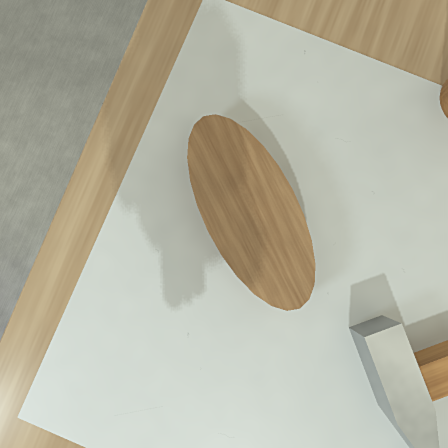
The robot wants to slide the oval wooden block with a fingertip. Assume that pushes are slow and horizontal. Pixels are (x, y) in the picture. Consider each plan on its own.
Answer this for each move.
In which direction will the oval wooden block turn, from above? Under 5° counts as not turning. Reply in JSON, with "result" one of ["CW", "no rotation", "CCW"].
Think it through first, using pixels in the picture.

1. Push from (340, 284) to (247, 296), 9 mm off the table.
Center of mass: (249, 212)
Looking along the push, its line passes 69 mm left of the center of mass.
Pushing on the left turns it clockwise.
Answer: {"result": "CW"}

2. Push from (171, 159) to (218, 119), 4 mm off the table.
Center of mass: (249, 212)
Looking along the push, its line passes 79 mm left of the center of mass.
Pushing on the left turns it clockwise.
Answer: {"result": "CW"}

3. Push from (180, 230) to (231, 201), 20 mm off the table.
Center of mass: (249, 212)
Looking along the push, its line passes 14 mm left of the center of mass.
Pushing on the left turns it clockwise.
Answer: {"result": "CW"}

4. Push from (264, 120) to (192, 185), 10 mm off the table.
Center of mass: (249, 212)
Looking along the push, its line passes 49 mm right of the center of mass.
Pushing on the right turns it counterclockwise.
Answer: {"result": "CCW"}

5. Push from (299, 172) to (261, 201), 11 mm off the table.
Center of mass: (249, 212)
Looking along the push, its line passes 1 mm right of the center of mass.
That leaves almost no lever to turn it.
Answer: {"result": "no rotation"}

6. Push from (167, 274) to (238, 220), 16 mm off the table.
Center of mass: (249, 212)
The line of the push goes through the center of mass.
That leaves almost no lever to turn it.
Answer: {"result": "no rotation"}
